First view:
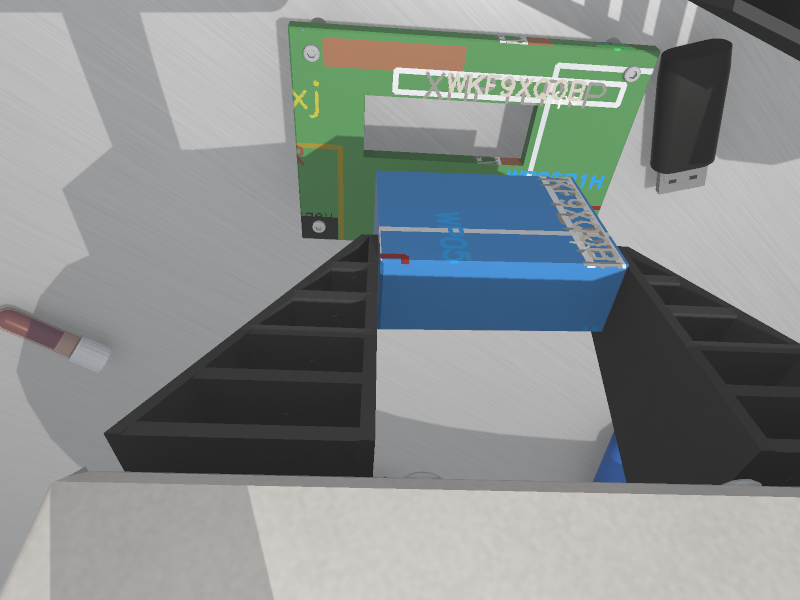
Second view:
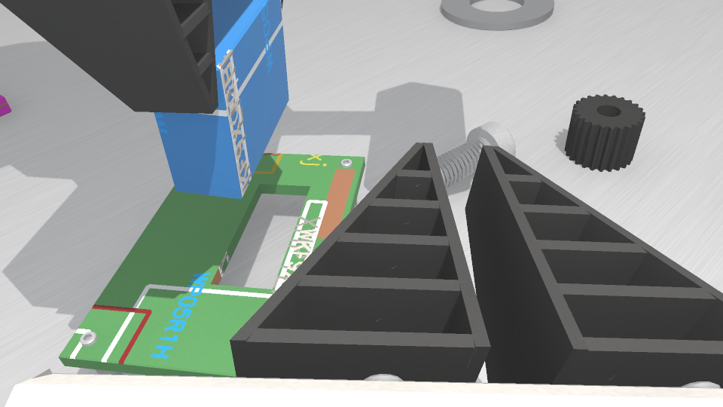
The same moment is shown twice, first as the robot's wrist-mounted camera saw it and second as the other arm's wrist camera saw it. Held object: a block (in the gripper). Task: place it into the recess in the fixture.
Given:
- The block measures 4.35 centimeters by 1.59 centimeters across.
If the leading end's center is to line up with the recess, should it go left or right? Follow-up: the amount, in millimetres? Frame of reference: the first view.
2.4 mm left

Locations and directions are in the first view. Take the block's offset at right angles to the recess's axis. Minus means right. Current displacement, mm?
-2.4 mm
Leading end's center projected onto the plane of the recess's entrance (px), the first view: (457, 133)
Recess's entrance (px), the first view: (447, 132)
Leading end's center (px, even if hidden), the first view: (470, 205)
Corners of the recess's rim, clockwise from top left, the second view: (259, 183), (310, 186), (272, 289), (210, 284)
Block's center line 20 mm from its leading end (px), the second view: (227, 74)
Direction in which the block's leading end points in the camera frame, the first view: [-0.06, -0.63, 0.77]
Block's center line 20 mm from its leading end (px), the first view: (485, 254)
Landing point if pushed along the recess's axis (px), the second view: (261, 236)

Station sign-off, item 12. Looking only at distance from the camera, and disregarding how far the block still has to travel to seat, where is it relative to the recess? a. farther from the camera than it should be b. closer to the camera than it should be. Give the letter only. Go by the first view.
a

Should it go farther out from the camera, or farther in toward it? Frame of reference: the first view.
Farther in toward the camera, 0.9 mm.
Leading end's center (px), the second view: (238, 142)

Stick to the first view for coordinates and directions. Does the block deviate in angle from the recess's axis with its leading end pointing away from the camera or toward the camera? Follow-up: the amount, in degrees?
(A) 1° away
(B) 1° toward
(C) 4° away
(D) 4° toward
C

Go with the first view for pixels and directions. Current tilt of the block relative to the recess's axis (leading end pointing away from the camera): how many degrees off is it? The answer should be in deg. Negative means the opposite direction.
4
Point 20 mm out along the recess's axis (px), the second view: (252, 178)

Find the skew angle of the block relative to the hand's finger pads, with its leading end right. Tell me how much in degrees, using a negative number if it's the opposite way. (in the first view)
-2
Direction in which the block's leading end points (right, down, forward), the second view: [-0.02, 0.74, 0.68]
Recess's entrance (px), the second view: (265, 230)

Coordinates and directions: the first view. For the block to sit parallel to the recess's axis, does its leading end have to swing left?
No

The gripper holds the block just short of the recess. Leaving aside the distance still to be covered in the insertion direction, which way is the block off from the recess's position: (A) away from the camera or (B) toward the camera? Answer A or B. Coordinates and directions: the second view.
B

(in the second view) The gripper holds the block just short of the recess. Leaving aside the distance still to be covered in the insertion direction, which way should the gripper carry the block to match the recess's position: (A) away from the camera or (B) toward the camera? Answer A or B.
A

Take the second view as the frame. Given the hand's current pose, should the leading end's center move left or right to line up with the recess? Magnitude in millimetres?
1.3 mm right
